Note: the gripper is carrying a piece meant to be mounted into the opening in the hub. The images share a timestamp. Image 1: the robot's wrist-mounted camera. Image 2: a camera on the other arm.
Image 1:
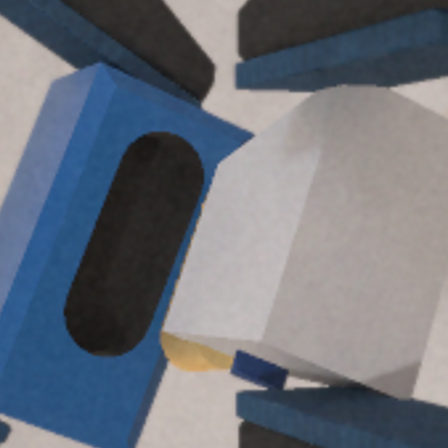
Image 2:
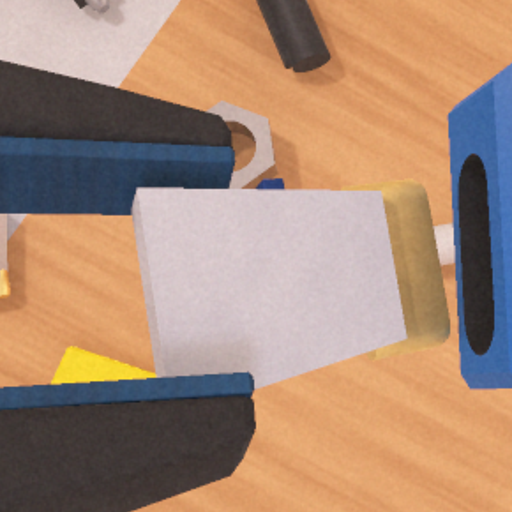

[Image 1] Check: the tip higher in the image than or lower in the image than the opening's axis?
lower
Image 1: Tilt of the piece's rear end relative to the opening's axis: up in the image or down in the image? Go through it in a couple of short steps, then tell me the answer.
Tip at [209, 272]
30 mm back along its center line: [363, 238]
If it were straight, that would be at [344, 285]
The difference has a component of 48.7 px up in the image
At about 12.36 px/mm, that's 48.7 / 12.36 = 3.9 mm
Its rear end leans asin(3.9 / 30) = 7° that way, so its tip points down in the image
Final answer: up
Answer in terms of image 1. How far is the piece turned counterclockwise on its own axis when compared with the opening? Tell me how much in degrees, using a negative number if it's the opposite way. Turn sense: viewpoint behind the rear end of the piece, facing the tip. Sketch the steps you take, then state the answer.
Across its tip, its midline runs from [179, 363] to [239, 183]
Matched to the opening, that would run from [179, 364] to [238, 183]
So it's rolled about 0°
Final answer: 0
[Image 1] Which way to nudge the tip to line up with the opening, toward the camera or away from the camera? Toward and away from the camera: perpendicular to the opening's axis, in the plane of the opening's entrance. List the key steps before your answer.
Image 1: tip at [209, 272], opening at [135, 243]
Image 2: tip at [430, 261], opening at [475, 253]
Let g be the gap along the axis, d the offset away from image 1's camera, and s the offset downward in image 1
s ≈ 2.3 mm
In image 1 it looks 7.6 mm out along the axis: 0.31 g + 0.95 d - 0.03 s = 7.6
In image 2 it looks 5.5 mm out along the axis: 0.92 g + 0.35 d + 0.16 s = 5.5
Solving: g = 2.9 mm, d = 7.1 mm
Final answer: toward
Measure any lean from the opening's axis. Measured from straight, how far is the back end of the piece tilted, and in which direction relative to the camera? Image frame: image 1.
3°, away from the camera
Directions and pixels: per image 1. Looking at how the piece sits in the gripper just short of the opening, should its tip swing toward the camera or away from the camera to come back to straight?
Its tip should swing 3° away from the camera.
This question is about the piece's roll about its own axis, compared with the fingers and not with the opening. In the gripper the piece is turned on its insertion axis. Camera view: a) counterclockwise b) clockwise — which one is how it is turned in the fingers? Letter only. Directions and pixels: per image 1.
b
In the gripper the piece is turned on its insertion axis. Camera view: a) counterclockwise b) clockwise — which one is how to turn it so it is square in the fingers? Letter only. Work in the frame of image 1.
a
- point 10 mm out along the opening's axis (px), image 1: [168, 245]
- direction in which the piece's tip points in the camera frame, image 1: [-0.41, 0.11, 0.90]
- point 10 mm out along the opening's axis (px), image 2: [393, 253]
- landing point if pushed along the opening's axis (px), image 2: [452, 261]
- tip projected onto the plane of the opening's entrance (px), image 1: [199, 271]
